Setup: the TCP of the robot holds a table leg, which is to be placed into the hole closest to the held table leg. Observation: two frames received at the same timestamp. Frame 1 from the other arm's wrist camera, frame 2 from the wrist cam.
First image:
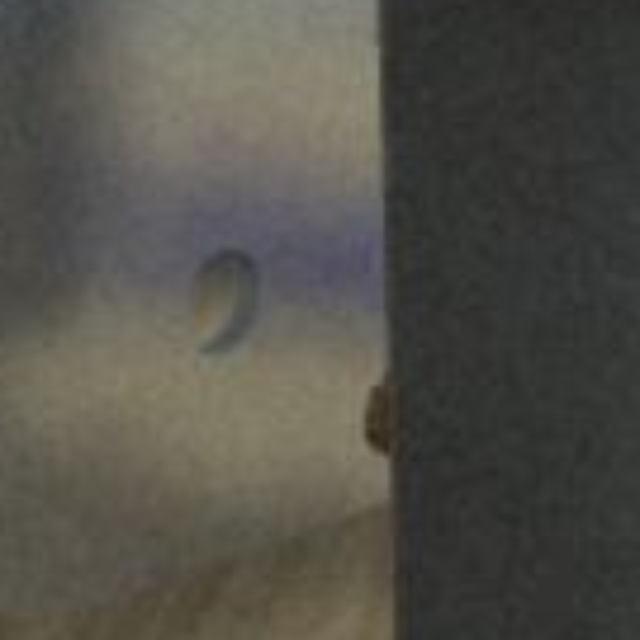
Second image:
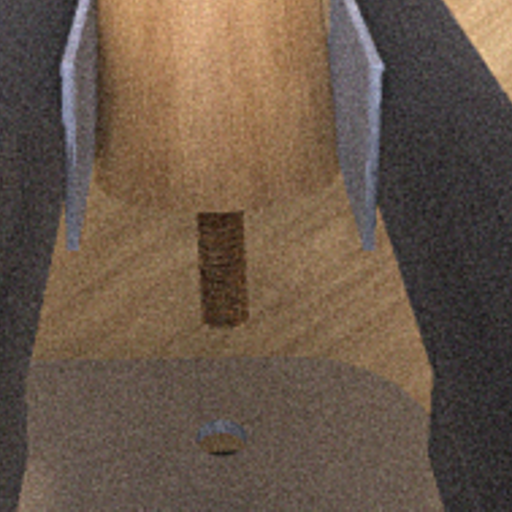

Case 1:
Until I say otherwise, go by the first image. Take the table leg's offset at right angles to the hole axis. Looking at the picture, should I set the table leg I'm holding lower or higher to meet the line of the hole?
higher
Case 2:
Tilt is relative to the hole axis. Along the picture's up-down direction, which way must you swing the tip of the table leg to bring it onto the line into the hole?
Downward
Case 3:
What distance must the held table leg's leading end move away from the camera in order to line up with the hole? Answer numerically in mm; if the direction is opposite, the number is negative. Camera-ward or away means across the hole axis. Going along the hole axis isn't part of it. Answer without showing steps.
-0.6
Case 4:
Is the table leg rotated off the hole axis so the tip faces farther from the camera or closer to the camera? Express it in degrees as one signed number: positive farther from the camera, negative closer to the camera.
-5.0
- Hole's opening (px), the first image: (222, 302)
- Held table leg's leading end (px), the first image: (394, 404)
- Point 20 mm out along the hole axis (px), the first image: (488, 384)
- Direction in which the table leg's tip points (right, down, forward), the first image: [-0.84, -0.35, 0.41]
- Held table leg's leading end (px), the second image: (225, 320)
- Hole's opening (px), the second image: (222, 437)
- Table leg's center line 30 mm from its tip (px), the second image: (212, 75)
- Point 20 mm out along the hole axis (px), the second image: (221, 282)
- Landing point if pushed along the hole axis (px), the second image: (225, 422)
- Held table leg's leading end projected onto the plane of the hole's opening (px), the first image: (215, 347)
